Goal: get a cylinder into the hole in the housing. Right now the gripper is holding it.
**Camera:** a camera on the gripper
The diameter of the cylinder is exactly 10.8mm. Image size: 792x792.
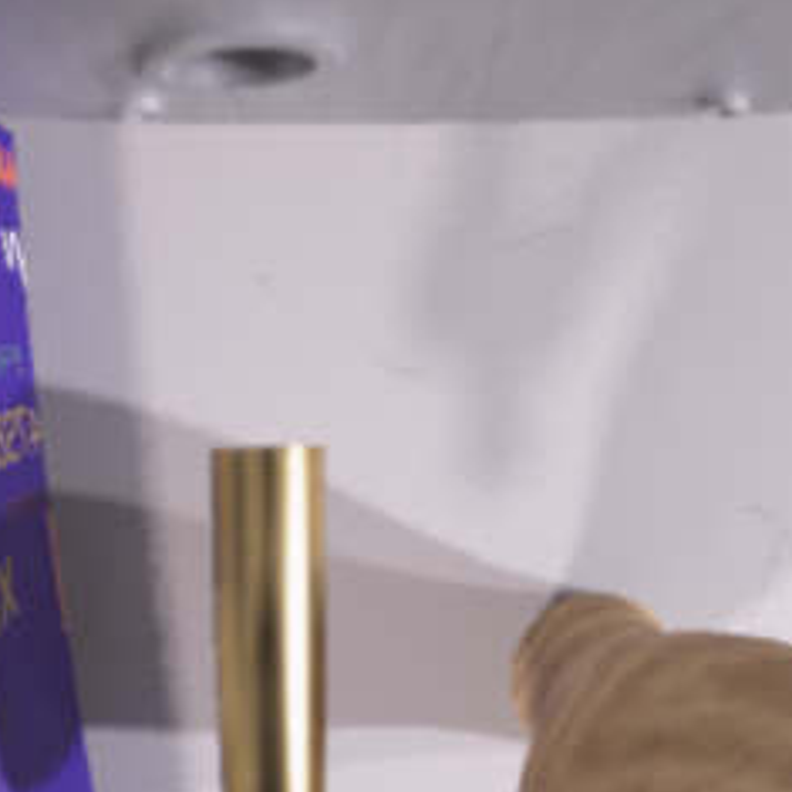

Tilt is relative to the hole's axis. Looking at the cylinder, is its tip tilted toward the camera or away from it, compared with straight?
away
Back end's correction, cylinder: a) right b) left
a
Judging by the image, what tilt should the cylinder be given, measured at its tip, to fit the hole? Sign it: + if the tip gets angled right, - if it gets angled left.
-3°
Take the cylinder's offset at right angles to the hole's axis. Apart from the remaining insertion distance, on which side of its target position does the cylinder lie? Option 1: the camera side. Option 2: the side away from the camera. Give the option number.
2
